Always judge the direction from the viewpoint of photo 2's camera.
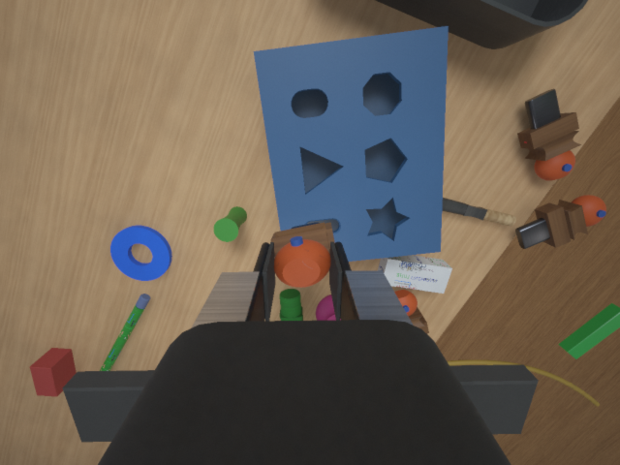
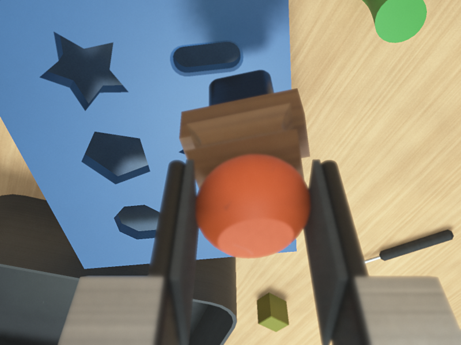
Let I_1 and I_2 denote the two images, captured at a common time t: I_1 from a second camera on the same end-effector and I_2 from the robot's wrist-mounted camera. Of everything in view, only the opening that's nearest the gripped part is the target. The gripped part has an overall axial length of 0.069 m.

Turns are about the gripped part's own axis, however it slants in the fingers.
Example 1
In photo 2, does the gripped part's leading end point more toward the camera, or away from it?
away
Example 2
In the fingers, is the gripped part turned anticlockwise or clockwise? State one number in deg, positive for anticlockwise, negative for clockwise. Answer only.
11.9
